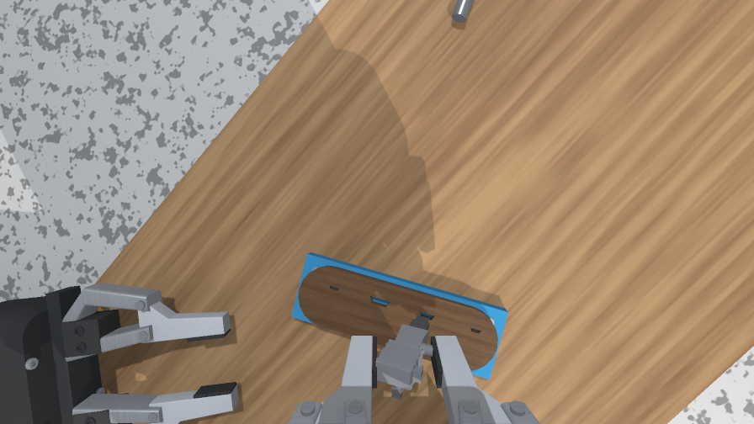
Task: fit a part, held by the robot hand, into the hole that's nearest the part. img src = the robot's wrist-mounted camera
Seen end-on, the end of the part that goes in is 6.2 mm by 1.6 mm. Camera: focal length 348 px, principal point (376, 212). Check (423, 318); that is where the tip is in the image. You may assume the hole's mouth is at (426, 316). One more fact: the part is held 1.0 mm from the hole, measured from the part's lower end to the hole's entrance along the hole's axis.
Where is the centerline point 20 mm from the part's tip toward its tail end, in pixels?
(410, 341)
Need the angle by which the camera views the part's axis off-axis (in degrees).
34
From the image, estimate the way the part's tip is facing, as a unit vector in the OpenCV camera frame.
[0.39, -0.23, 0.89]
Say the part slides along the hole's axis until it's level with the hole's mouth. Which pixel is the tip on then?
(423, 317)
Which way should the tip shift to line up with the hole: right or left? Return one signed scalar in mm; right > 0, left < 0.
1.4
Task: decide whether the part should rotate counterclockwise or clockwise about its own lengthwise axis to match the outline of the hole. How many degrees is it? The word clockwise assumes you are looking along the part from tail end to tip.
10° clockwise
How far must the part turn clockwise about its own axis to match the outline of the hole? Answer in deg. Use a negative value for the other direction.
10
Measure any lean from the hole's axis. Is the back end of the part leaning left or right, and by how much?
Left, 16°
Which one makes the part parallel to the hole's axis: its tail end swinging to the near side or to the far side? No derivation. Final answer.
near side
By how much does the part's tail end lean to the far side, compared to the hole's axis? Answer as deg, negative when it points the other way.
13
